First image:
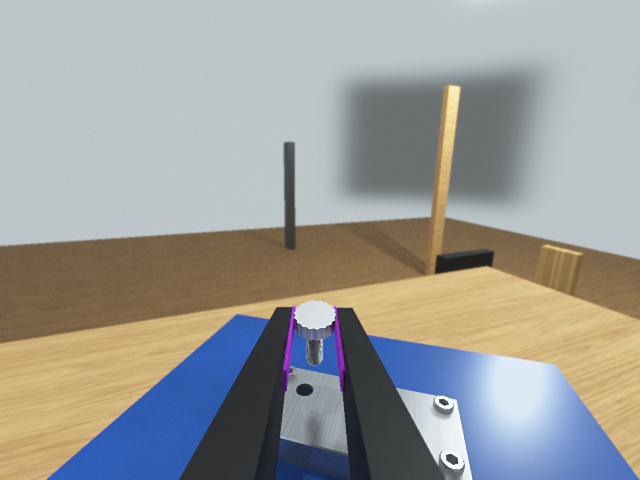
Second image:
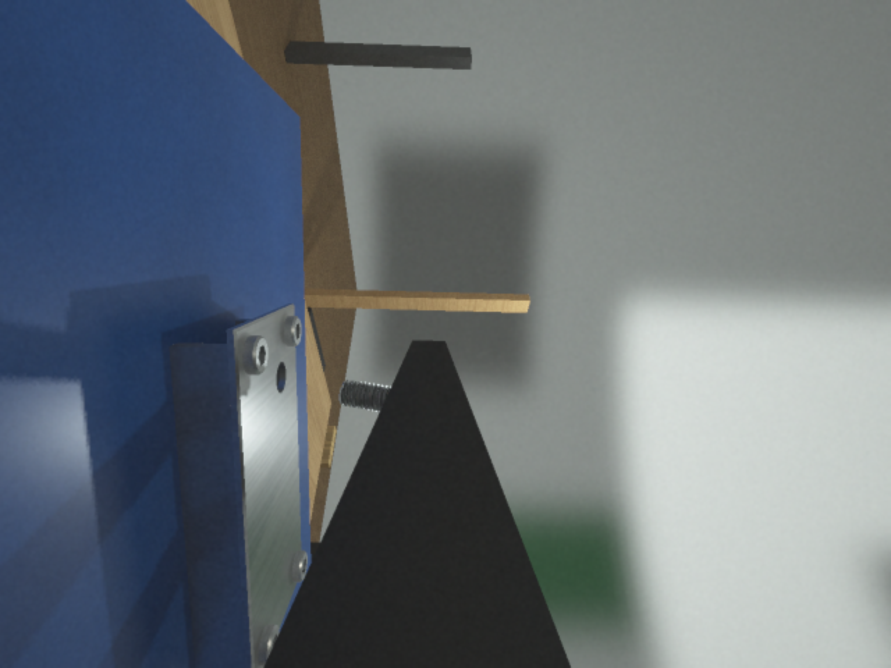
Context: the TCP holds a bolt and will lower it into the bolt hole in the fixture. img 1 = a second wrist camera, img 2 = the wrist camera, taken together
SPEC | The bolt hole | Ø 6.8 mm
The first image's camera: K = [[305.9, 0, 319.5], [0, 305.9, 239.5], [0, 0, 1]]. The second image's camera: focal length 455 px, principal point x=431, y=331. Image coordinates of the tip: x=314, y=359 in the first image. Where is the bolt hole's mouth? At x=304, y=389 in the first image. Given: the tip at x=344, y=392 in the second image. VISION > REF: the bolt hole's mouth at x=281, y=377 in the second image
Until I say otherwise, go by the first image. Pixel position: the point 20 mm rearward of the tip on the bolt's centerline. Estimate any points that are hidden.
x=315, y=319
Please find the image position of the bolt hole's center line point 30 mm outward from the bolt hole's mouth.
x=304, y=319
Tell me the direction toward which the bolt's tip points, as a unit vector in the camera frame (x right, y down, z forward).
[-0.02, 0.88, 0.47]
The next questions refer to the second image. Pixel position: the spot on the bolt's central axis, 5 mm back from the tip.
x=365, y=396
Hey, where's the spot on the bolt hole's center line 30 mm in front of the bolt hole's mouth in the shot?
x=420, y=380
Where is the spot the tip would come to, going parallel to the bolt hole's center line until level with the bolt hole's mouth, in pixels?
x=283, y=390
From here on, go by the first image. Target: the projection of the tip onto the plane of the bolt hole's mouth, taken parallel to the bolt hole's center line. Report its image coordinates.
x=314, y=389
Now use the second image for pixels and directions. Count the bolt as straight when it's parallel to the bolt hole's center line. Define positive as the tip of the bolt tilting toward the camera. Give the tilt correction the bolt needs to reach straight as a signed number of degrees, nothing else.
12
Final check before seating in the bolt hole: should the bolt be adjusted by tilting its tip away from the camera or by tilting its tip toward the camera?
It should be adjusted by tilting its tip 12° toward the camera.
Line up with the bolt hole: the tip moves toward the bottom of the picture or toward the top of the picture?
up
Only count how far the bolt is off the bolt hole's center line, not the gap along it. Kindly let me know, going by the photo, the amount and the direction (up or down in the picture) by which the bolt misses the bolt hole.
Down, 3 mm
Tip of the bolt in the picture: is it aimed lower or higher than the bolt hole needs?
higher
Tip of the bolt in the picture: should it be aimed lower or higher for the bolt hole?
lower
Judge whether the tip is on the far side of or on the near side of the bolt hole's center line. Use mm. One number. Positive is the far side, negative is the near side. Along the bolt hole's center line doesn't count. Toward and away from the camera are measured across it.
2
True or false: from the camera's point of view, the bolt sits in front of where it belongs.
False
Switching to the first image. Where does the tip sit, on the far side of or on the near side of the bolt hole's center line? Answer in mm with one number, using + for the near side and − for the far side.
0
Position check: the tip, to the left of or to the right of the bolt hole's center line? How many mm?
right, 4 mm
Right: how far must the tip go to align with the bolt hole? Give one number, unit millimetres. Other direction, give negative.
-4
